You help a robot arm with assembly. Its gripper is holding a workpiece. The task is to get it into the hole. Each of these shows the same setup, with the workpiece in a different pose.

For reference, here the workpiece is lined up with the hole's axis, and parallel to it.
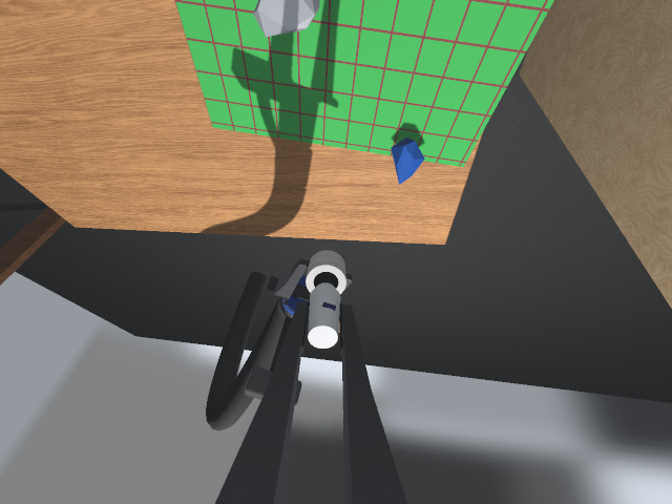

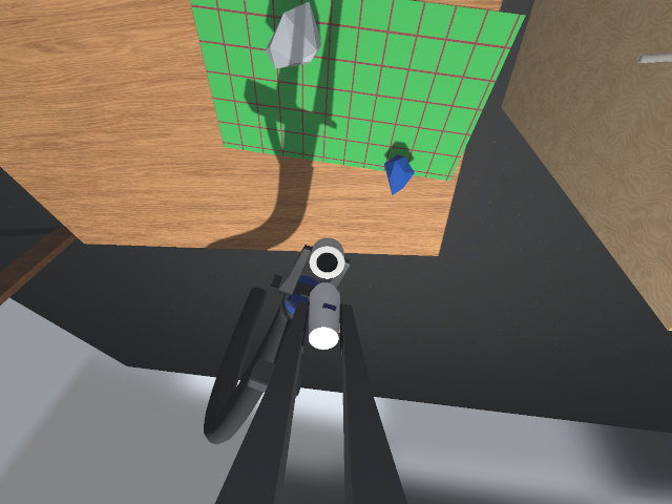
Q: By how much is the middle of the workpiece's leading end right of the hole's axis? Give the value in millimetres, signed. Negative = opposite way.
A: -0.3

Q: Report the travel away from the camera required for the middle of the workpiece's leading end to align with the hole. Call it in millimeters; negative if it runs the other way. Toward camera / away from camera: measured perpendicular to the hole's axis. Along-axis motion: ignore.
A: -2.9
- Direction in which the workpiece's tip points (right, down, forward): [-0.02, -0.45, 0.89]

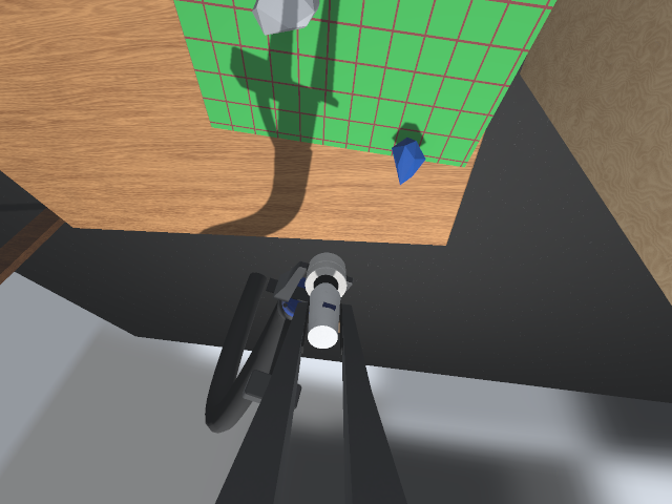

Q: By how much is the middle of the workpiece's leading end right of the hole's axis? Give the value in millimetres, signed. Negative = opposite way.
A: 0.0

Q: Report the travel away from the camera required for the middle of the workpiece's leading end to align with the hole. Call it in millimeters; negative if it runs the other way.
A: -0.4
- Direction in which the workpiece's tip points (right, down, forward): [0.00, -0.42, 0.91]
